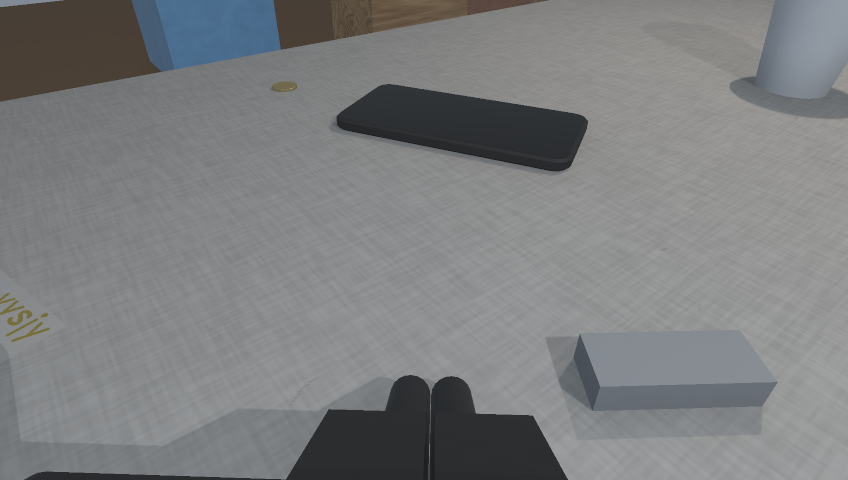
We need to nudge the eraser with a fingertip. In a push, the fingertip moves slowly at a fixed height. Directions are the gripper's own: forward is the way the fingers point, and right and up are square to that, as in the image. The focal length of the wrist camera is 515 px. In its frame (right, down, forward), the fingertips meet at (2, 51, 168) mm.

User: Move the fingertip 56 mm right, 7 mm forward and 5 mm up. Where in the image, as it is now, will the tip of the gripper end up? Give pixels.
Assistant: (597, 380)

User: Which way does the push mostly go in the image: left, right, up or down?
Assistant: right

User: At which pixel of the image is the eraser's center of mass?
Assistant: (668, 368)

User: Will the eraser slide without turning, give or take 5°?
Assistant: Yes

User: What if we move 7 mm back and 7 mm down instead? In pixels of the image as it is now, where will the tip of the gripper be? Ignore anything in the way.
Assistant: (430, 427)

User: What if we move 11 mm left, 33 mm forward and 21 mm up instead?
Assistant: (404, 316)

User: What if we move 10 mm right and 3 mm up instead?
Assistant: (462, 388)
